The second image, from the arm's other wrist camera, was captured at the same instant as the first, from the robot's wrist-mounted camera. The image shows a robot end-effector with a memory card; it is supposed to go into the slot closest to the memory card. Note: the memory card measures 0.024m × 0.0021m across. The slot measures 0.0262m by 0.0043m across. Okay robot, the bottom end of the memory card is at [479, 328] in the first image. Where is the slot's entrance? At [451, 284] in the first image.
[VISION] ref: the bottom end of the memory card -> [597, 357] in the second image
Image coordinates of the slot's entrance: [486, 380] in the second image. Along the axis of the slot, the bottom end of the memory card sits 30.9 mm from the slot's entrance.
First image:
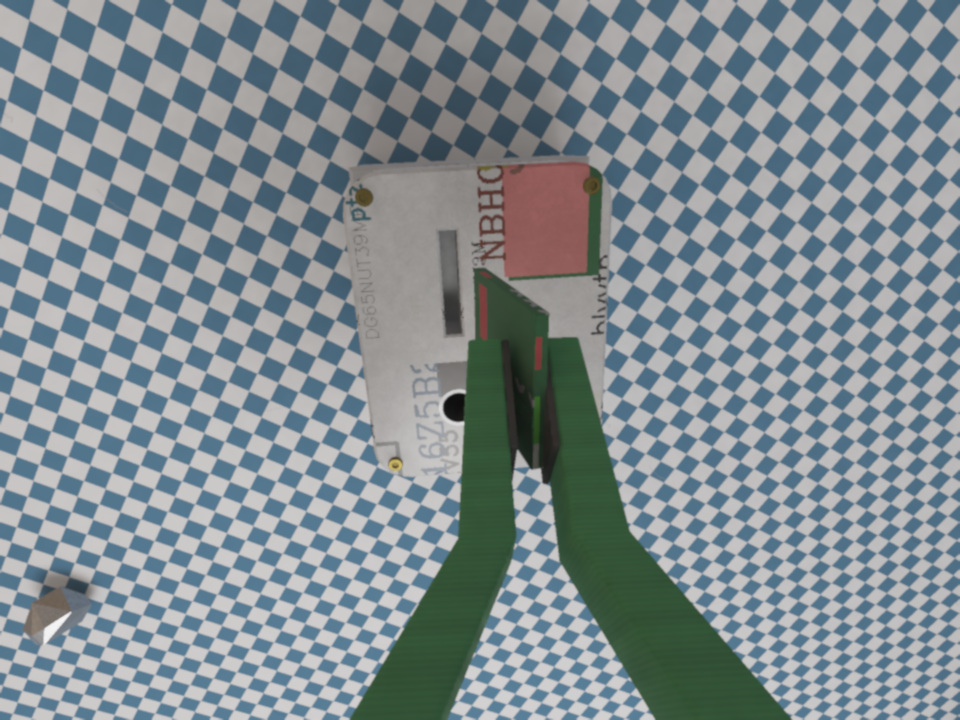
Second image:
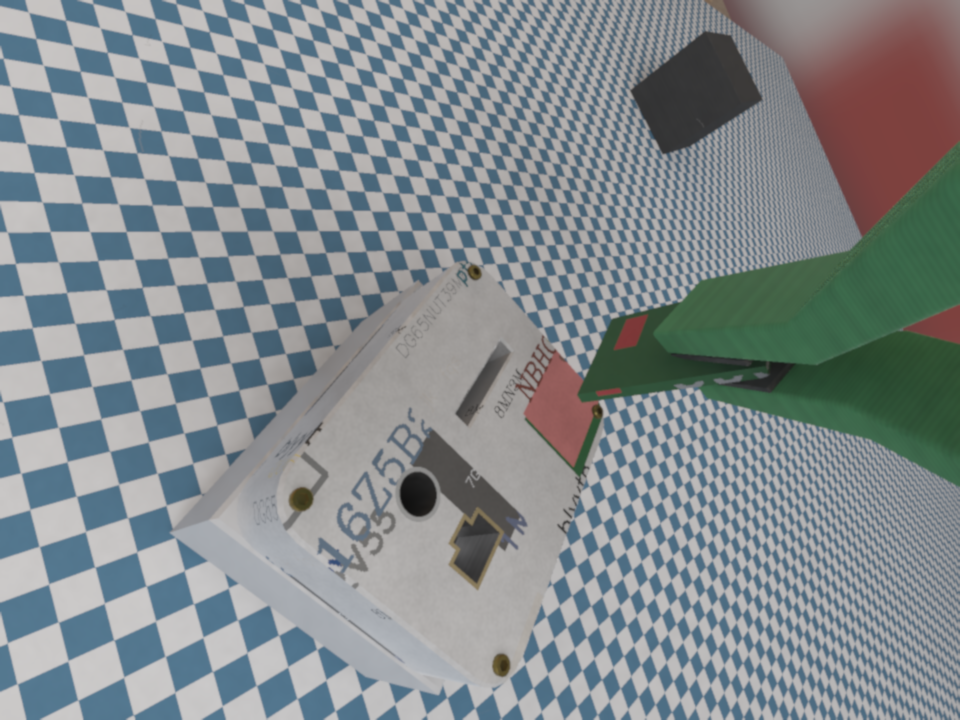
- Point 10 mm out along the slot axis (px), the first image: [452, 294]
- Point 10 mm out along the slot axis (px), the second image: [514, 367]
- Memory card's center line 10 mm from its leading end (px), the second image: [644, 348]
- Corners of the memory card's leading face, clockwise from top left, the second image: [611, 318], [615, 326], [581, 403], [575, 394]
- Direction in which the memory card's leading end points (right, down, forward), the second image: [-0.74, 0.17, 0.65]
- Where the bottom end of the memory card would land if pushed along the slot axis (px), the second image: [495, 397]
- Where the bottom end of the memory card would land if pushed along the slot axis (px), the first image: [468, 290]
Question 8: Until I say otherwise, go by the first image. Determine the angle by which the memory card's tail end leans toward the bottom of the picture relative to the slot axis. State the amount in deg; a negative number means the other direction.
-0.2
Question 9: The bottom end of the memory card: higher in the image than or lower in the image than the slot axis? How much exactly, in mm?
Lower, 1.5 mm
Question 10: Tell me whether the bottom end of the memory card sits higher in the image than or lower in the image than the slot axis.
Lower
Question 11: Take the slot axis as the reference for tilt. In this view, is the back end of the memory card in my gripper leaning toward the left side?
No
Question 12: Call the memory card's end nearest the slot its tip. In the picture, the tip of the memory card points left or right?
left
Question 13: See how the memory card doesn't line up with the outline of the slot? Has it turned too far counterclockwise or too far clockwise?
clockwise
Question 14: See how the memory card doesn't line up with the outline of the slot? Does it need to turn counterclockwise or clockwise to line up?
counterclockwise
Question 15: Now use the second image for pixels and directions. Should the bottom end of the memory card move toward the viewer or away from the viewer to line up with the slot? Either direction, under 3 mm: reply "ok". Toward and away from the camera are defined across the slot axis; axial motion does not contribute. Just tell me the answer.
ok
